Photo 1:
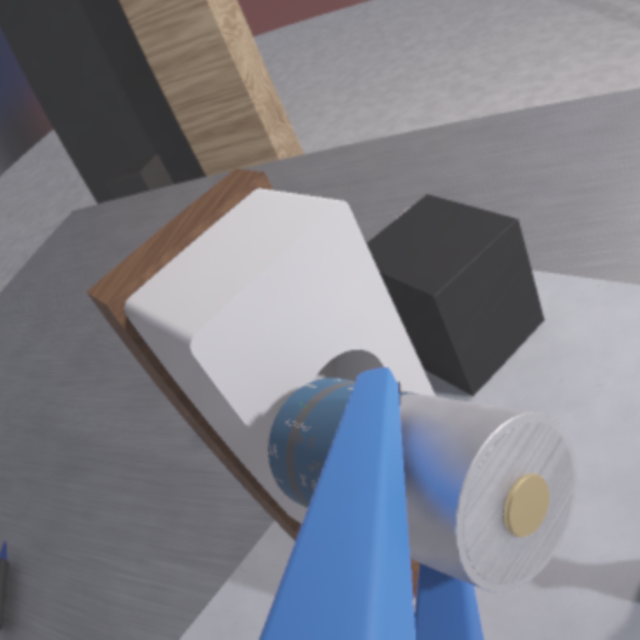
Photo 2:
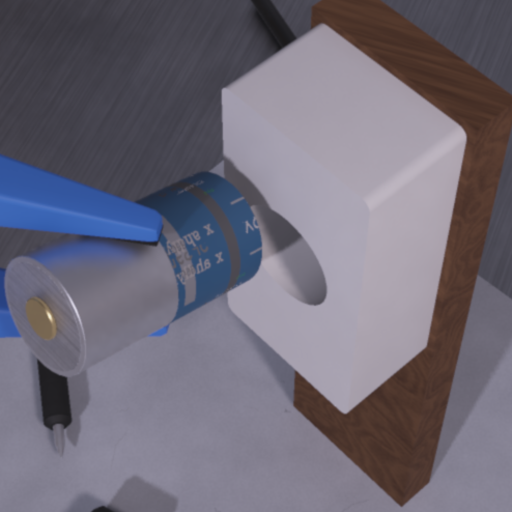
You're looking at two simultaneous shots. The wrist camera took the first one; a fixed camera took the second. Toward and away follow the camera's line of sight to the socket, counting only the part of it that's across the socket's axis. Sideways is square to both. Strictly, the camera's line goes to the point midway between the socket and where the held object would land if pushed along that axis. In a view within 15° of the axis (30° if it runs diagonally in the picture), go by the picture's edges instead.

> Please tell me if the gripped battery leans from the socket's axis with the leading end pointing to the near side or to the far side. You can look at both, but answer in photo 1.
far side
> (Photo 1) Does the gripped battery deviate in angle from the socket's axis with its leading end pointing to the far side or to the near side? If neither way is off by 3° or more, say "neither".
far side
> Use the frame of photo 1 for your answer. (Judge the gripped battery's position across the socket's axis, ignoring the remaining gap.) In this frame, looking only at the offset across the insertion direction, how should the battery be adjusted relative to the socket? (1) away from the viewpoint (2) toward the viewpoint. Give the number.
1
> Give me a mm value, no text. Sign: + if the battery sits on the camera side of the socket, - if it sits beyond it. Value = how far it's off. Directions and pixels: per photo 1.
13
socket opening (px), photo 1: [346, 408]
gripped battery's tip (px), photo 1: [326, 443]
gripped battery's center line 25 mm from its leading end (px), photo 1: [391, 465]
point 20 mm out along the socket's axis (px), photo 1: [402, 432]
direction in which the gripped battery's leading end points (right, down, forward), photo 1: [-0.66, 0.08, 0.74]
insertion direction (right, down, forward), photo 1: [-0.77, -0.12, 0.63]
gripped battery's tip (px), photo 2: [221, 227]
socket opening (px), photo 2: [284, 255]
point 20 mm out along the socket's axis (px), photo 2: [231, 296]
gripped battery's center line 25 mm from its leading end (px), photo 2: [152, 262]
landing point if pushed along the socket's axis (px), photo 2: [249, 207]
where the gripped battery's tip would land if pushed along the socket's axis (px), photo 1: [299, 429]
